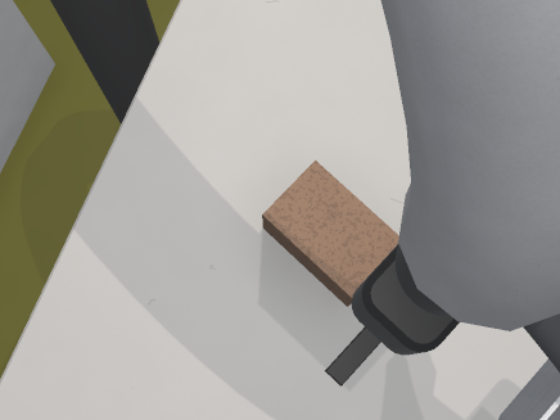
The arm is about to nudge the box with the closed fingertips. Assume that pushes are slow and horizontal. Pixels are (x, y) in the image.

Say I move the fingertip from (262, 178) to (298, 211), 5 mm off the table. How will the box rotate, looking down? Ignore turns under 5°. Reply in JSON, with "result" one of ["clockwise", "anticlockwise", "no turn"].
{"result": "no turn"}
